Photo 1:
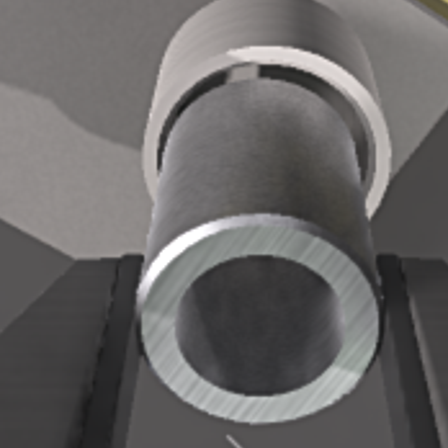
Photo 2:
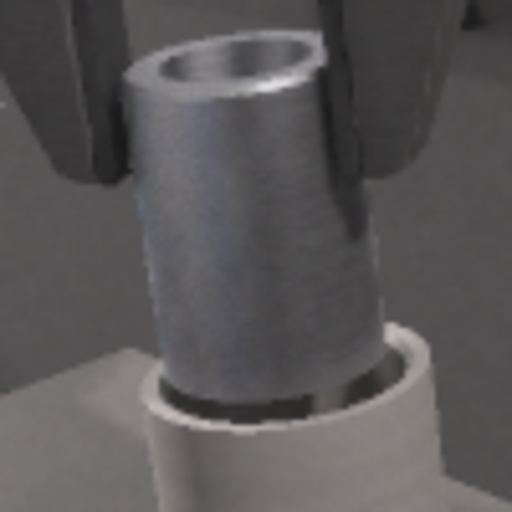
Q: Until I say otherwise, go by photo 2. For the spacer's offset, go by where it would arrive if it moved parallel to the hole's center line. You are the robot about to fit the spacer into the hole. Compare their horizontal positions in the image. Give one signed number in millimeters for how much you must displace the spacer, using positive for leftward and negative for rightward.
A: -0.7 mm
